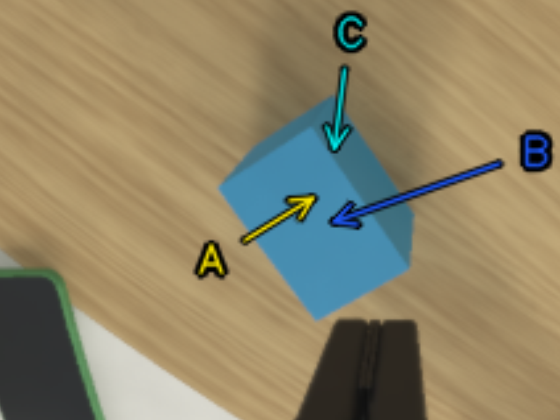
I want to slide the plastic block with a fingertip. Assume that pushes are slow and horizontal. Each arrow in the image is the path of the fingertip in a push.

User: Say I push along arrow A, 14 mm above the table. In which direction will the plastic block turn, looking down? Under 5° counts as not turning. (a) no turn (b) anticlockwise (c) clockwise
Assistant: a
